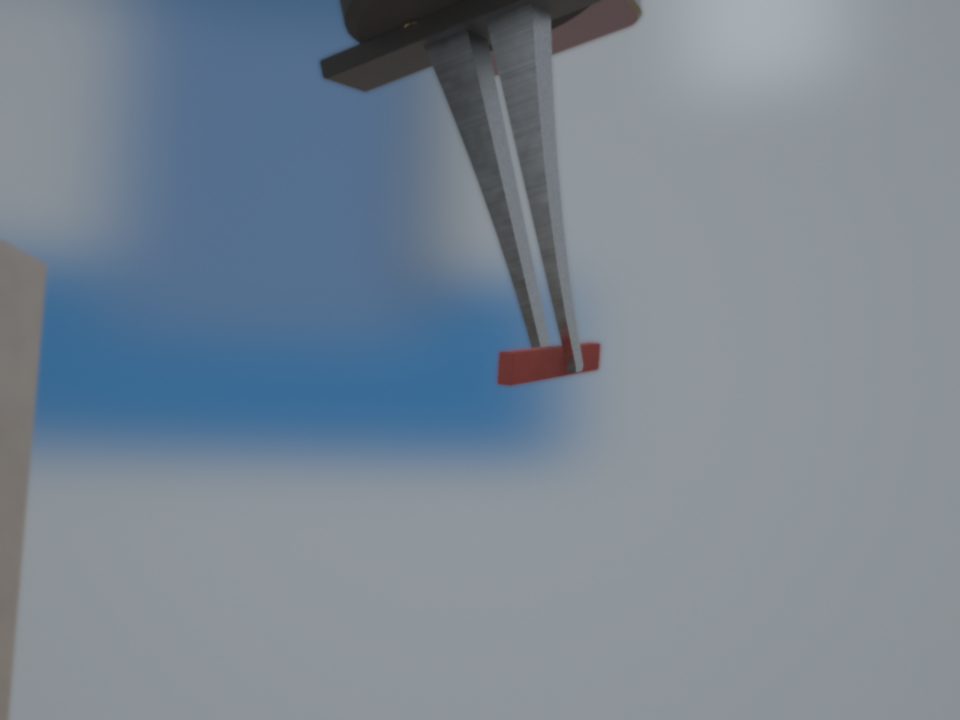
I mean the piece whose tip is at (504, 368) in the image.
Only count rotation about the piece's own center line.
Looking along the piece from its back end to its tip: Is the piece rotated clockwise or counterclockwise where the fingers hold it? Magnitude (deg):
counterclockwise, 17°
